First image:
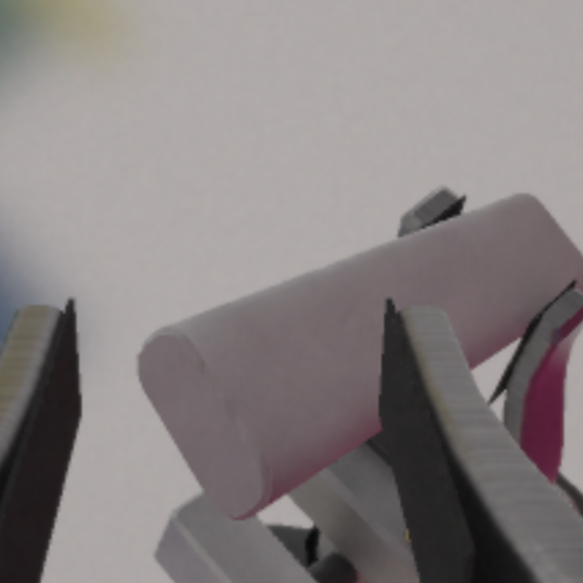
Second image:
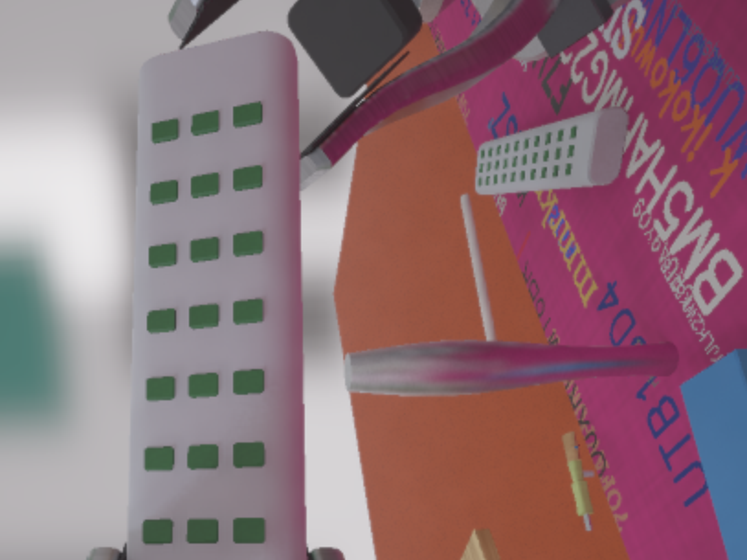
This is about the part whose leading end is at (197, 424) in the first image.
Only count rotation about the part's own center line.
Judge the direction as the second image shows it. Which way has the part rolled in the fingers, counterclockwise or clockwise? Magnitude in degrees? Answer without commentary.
counterclockwise, 16°

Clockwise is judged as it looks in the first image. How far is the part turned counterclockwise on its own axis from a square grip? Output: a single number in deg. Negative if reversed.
-16

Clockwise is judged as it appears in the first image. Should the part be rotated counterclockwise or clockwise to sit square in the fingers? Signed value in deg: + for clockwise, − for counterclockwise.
-16

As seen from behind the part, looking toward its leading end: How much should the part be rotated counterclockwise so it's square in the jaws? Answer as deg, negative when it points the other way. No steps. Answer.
-16
